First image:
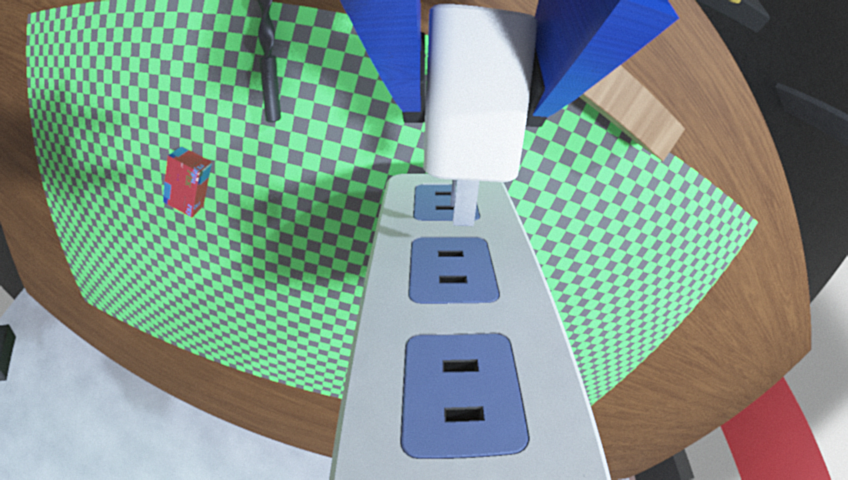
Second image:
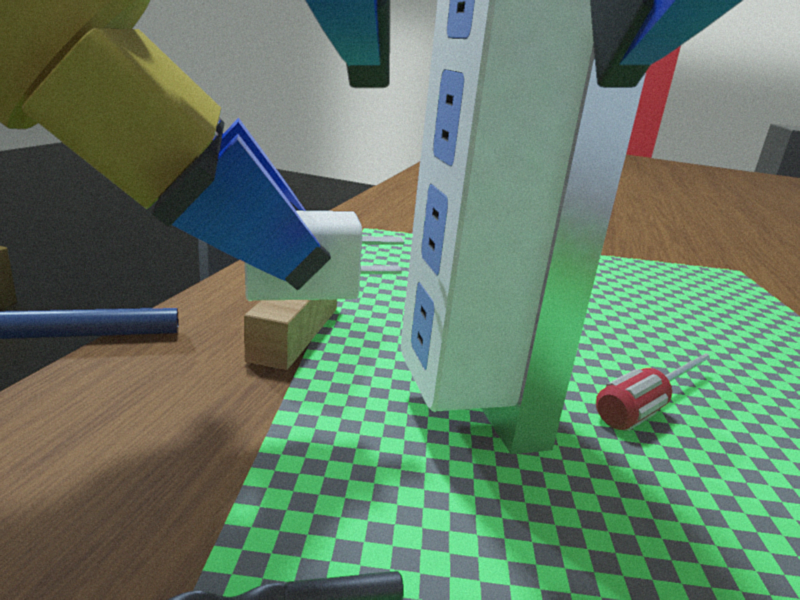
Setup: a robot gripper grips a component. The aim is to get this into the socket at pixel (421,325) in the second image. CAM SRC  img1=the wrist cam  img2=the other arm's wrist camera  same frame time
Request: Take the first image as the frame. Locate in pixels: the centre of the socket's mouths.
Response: [445, 200]

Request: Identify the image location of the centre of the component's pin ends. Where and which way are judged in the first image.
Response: [461, 215]

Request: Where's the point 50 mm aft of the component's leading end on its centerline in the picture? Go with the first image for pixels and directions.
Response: [475, 55]

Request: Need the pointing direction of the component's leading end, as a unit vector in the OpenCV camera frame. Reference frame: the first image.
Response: [-0.04, 0.83, 0.55]

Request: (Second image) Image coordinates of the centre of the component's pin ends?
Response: [402, 255]

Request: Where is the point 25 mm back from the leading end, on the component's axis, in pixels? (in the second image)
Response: [341, 255]

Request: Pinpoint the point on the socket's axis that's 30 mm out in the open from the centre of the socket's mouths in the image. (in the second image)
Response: [353, 327]

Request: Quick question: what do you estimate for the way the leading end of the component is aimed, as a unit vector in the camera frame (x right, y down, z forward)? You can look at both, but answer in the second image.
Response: [0.98, -0.02, 0.21]

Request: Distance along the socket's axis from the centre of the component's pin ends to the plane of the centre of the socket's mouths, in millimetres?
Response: 11.0 mm

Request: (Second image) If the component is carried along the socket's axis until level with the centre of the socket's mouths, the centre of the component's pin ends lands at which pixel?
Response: [427, 255]

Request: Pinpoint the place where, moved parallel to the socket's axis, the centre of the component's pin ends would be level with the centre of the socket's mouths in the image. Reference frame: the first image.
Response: [459, 242]

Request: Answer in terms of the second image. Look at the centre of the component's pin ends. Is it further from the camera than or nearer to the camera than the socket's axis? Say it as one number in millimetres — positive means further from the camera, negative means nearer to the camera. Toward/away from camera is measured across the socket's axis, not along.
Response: -9.3

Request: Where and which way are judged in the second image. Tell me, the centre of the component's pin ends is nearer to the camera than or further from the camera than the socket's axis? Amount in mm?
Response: nearer, 9.3 mm

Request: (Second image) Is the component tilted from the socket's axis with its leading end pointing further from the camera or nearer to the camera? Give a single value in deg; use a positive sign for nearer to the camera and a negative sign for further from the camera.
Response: 2.8

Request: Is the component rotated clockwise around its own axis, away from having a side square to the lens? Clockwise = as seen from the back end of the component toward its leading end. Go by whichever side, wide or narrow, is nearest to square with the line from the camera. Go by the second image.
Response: yes

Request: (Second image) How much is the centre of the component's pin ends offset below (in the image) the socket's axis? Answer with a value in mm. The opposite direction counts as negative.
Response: -29.7

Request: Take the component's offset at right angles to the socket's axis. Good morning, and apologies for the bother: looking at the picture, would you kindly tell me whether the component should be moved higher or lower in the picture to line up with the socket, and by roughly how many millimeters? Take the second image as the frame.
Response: Lower, by 29.7 mm
